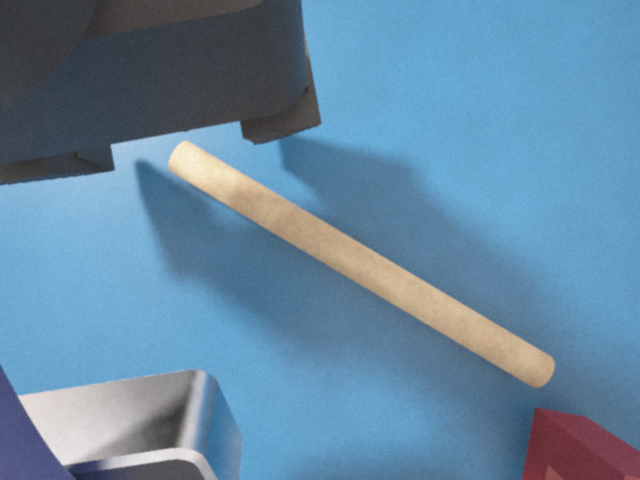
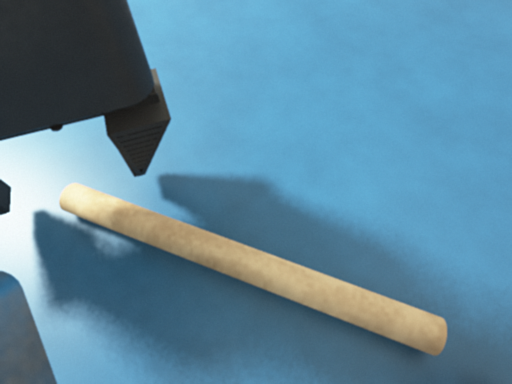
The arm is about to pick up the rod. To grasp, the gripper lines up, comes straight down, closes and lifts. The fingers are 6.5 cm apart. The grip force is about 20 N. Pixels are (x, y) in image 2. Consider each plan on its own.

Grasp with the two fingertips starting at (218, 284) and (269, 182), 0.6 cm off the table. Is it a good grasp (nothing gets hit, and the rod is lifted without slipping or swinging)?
Yes

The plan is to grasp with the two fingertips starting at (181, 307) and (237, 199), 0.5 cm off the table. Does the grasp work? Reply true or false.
true

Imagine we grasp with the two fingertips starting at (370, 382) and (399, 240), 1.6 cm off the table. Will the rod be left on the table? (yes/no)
yes

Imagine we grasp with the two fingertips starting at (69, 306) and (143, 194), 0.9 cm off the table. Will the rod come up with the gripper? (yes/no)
yes

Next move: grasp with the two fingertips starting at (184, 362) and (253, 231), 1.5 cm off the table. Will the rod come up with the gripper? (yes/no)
no

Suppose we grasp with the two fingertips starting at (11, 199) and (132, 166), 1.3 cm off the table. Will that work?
No.

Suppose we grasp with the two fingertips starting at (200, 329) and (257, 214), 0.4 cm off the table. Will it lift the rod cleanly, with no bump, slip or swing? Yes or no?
Yes

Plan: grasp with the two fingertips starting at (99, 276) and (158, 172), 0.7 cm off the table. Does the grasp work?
Yes.

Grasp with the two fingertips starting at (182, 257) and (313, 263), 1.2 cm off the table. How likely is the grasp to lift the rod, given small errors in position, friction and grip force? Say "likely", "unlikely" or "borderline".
unlikely

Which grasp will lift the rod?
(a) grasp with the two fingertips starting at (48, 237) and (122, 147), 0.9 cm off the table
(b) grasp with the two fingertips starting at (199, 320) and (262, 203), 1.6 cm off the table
(a)
